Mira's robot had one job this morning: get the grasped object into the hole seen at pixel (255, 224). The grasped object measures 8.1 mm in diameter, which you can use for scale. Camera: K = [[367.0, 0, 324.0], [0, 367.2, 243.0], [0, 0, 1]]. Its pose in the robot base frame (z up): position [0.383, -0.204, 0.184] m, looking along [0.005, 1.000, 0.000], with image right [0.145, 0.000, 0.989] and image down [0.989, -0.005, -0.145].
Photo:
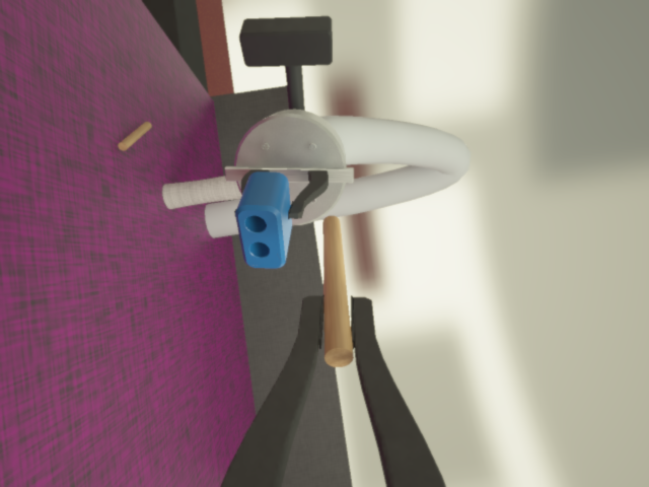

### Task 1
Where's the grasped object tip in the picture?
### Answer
x=331, y=223
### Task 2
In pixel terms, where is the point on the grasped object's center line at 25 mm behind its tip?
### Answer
x=333, y=254
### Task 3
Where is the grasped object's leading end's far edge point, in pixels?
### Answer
x=329, y=230
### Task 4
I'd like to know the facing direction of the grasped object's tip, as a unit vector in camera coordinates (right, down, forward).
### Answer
[-0.01, -0.54, 0.84]
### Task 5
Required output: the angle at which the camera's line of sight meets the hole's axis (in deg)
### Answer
39°
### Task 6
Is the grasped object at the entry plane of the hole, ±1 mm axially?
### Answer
yes
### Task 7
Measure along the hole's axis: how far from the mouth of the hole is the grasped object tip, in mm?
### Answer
0.6 mm
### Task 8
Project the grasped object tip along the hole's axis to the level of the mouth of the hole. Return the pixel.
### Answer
x=331, y=222
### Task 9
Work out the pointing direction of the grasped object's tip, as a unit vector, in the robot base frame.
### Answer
[-0.53, 0.84, 0.07]
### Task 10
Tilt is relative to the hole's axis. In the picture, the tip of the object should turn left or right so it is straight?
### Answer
right
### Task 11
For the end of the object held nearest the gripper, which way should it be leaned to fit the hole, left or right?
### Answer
left
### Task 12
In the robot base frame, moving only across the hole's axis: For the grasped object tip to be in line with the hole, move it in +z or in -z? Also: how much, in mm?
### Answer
-z, 34.6 mm
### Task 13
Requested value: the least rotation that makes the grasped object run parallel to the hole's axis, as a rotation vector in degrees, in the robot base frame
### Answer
[3, 2, 7]
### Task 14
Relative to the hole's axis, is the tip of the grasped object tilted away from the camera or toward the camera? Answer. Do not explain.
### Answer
away
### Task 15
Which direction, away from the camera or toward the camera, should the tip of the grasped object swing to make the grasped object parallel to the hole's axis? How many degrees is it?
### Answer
toward, 7°
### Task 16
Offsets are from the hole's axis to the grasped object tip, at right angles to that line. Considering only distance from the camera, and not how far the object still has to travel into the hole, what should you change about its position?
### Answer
Move it farther from the camera
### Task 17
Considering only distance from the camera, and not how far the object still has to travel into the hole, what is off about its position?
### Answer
It is too close to the camera
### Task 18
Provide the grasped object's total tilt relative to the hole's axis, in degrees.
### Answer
8°
